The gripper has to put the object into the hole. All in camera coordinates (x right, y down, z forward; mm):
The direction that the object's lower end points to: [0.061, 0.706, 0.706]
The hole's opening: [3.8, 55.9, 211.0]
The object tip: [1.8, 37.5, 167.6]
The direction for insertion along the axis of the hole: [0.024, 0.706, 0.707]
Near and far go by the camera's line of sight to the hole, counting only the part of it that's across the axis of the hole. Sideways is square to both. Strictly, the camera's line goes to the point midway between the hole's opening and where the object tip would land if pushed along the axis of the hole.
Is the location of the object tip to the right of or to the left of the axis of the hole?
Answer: left
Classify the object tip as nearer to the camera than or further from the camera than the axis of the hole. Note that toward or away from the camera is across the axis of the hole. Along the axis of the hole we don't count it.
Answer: nearer
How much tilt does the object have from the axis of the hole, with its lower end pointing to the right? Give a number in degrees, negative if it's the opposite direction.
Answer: 2
